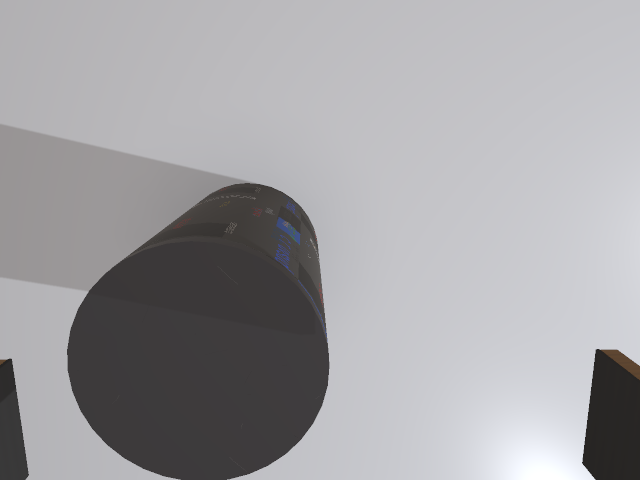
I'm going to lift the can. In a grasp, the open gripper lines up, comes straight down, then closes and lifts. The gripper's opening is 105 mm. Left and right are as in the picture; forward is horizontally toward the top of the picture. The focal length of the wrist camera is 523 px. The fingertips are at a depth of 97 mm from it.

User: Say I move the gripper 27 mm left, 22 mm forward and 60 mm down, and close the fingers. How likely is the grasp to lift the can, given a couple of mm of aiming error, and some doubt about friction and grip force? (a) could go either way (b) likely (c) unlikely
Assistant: a
